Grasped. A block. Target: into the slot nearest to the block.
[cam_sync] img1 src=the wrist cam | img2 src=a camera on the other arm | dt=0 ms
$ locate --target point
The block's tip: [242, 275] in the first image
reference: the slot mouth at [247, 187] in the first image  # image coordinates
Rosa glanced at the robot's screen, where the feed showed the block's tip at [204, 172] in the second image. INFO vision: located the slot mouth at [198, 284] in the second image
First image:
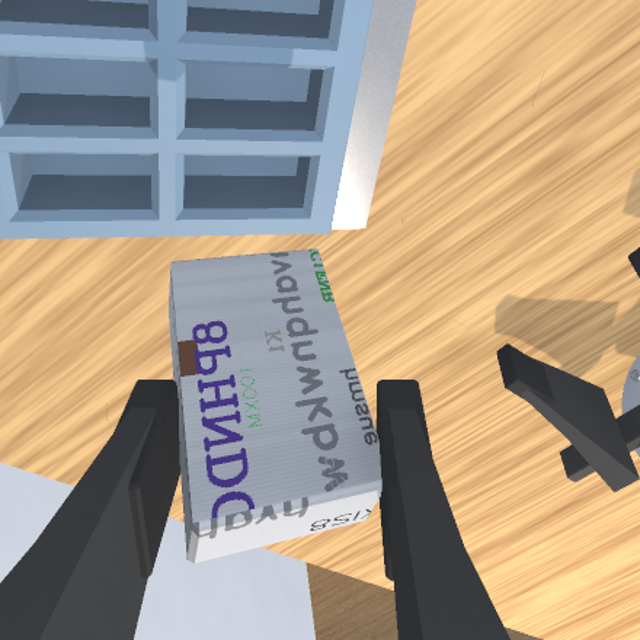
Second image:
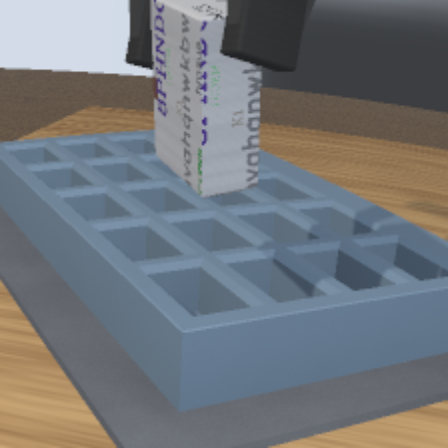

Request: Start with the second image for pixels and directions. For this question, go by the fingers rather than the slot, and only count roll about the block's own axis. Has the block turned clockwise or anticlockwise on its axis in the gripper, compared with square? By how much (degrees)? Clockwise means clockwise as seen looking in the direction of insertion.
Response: clockwise, 13 degrees
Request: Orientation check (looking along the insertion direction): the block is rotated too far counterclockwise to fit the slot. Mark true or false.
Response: False
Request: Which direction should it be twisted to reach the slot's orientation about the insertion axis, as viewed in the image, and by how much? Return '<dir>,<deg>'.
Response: counterclockwise,2
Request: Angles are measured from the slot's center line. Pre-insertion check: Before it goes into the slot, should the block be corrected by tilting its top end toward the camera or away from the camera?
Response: Its top end should be tilted 9° away from the camera.
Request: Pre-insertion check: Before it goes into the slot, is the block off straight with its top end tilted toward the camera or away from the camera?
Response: Its top end is tilted 9° toward the camera.
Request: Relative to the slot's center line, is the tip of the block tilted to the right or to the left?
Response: right
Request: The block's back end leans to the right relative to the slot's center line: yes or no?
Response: no
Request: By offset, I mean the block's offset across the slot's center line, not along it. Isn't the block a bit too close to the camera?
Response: No
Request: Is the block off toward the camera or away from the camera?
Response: away from the camera
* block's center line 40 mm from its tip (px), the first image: [282, 481]
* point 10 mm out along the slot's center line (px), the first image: [249, 213]
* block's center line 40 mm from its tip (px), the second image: [203, 25]
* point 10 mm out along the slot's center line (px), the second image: [201, 250]
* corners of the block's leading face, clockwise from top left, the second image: [160, 158], [205, 150], [252, 188], [204, 198]
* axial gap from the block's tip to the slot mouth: 31 mm
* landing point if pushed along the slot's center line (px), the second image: [198, 280]
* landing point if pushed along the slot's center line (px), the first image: [235, 183]
